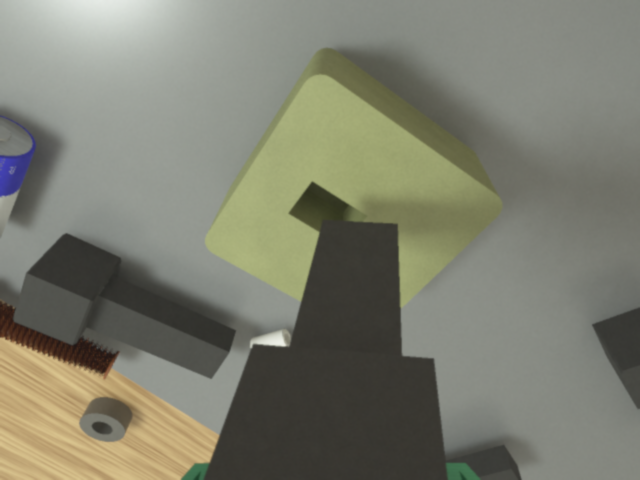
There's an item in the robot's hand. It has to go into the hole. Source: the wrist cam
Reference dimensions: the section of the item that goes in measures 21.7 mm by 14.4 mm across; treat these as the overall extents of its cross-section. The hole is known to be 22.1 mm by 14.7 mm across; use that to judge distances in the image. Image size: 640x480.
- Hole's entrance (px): (327, 214)
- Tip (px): (359, 243)
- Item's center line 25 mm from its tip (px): (353, 292)
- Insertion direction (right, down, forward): [0.06, -0.54, 0.84]
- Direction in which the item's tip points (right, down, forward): [0.13, -0.49, 0.86]
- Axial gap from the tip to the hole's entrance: 18.4 mm
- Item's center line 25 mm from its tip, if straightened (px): (360, 297)
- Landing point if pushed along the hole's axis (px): (358, 212)
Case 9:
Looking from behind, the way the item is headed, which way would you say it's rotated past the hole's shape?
Counterclockwise.
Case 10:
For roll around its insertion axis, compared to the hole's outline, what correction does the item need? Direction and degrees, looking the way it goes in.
Clockwise 35°
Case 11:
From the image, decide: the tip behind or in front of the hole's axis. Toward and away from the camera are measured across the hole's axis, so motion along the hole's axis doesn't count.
In front
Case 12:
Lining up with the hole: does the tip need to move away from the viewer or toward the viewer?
Away
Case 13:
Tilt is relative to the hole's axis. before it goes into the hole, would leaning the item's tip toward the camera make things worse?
no
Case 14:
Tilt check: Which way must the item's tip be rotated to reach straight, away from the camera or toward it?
The tip must be rotated 3° toward the camera.
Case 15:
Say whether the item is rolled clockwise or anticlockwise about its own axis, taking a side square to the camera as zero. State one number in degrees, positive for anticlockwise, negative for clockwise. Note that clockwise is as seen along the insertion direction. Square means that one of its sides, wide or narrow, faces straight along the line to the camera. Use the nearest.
4
